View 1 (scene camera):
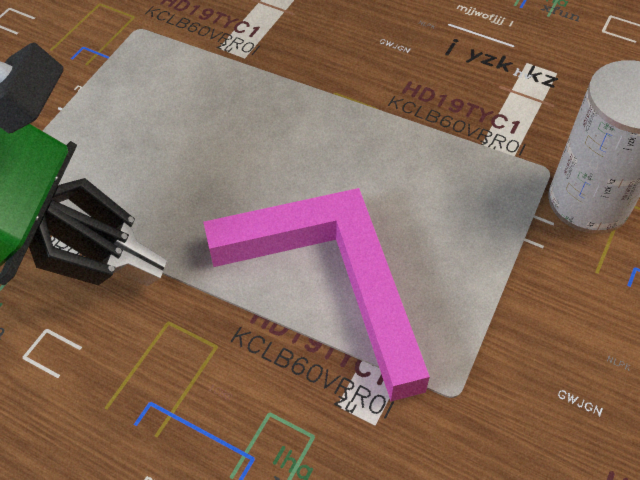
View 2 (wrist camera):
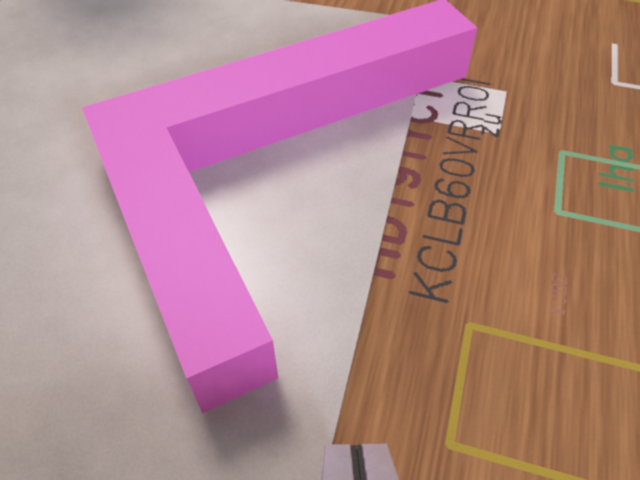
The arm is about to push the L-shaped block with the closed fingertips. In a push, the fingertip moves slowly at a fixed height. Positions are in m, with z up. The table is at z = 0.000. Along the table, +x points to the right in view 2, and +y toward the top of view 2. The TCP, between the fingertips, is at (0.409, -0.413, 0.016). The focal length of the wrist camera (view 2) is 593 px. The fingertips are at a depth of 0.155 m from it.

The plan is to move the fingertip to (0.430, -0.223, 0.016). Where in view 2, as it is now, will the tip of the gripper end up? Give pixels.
(388, 43)

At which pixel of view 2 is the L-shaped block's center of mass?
(257, 143)

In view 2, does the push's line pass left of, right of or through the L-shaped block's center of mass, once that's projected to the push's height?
Right of it

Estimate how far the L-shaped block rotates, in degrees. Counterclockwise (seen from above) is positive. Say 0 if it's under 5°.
14

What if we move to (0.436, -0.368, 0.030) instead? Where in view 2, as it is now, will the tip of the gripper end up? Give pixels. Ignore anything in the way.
(445, 302)

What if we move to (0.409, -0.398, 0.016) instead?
(354, 421)

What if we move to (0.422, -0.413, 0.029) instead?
(414, 464)
